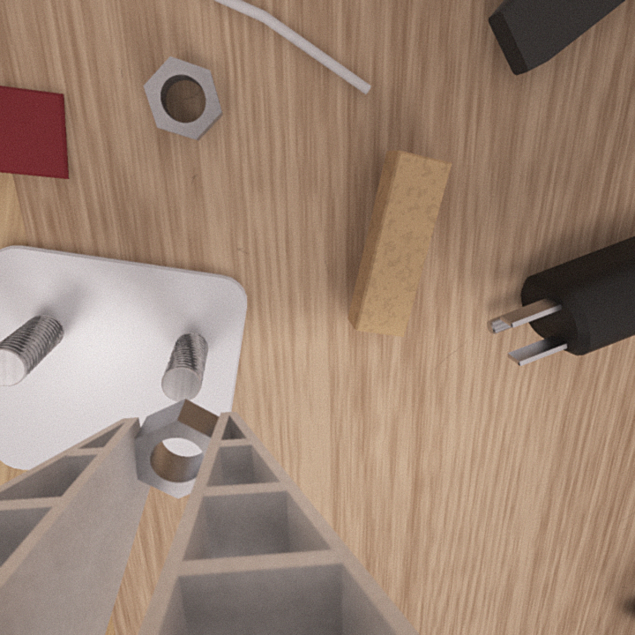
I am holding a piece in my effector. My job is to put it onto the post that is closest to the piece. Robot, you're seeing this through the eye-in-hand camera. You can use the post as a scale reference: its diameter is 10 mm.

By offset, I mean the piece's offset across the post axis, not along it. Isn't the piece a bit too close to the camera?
No

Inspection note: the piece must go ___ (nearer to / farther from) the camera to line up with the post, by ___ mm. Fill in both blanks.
Nearer to, 1.9 mm

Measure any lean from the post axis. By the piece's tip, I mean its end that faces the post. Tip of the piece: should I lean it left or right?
Left.

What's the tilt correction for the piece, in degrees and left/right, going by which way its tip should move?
4° left

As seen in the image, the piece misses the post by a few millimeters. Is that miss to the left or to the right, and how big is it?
To the right, 3.7 mm

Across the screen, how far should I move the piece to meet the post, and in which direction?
3.7 mm to the left

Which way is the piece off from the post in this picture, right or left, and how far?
Right, 3.7 mm
